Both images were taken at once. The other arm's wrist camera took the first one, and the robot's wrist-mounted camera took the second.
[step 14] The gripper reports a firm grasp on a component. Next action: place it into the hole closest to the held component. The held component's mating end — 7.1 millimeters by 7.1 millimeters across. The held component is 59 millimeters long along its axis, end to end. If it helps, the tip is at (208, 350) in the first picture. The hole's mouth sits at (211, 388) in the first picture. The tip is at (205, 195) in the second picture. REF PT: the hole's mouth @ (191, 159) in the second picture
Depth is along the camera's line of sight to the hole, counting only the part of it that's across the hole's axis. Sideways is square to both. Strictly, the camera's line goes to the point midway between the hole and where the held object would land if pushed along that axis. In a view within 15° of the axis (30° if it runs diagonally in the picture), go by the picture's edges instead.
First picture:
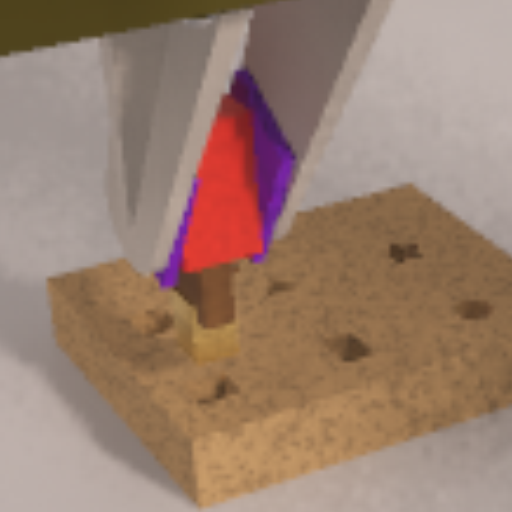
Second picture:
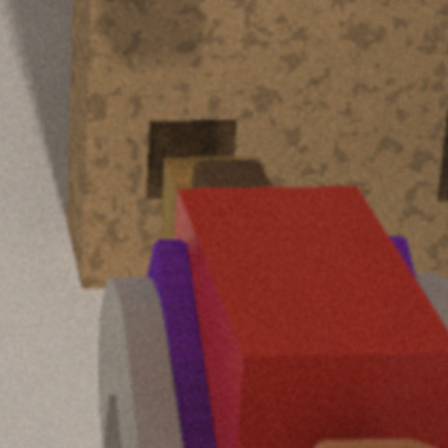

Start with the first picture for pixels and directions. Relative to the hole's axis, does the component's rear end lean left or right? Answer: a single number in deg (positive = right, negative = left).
-0.1
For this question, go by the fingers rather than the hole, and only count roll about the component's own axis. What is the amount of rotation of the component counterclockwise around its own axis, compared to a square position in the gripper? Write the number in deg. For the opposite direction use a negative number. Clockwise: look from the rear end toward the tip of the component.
0.0
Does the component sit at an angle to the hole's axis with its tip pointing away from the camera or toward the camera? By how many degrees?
Toward, 0.3°
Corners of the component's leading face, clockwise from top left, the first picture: (177, 346), (219, 334), (239, 354), (196, 366)
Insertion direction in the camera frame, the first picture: [0.00, 0.83, 0.56]
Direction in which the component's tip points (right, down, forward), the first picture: [0.00, 0.83, 0.55]
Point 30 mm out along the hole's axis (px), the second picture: (270, 346)
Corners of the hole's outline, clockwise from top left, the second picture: (149, 120), (237, 119), (232, 198), (145, 199)
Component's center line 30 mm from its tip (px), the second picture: (293, 400)
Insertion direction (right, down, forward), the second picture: [0.00, -0.37, 0.93]
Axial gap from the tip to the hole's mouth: 0.7 cm
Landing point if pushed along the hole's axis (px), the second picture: (190, 160)
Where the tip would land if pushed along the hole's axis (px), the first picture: (211, 388)
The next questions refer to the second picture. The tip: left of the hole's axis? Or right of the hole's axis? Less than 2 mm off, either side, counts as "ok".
ok
